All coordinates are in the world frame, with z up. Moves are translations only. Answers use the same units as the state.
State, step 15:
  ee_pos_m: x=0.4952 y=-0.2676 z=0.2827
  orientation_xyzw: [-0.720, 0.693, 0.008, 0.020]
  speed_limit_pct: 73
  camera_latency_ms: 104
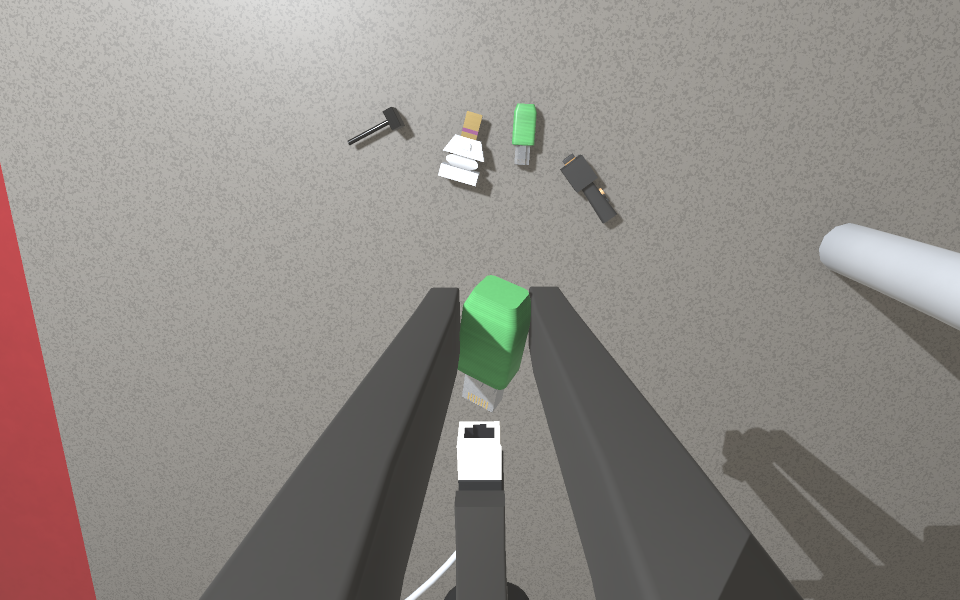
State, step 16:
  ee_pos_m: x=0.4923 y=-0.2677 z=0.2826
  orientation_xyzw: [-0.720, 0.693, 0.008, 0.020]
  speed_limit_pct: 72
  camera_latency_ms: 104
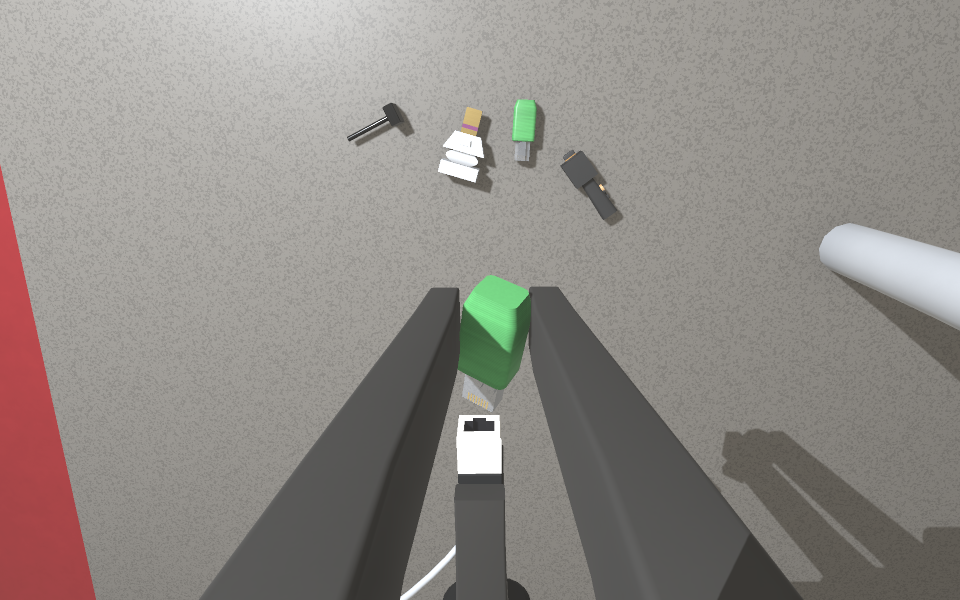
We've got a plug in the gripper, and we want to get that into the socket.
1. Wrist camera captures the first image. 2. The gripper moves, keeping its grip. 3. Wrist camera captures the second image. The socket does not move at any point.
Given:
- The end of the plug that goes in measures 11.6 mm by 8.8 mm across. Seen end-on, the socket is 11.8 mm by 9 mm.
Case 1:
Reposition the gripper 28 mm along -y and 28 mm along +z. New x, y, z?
x=0.4923 y=-0.2957 z=0.3106
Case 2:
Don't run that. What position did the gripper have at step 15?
x=0.4952 y=-0.2676 z=0.2827
